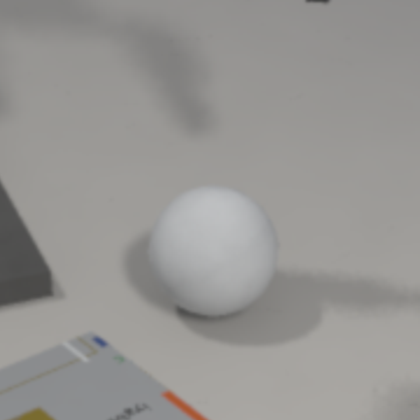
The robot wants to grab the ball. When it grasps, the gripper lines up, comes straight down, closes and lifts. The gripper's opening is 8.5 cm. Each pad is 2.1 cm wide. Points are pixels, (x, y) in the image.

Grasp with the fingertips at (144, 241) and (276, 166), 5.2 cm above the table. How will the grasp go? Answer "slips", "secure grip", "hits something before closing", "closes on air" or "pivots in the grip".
slips
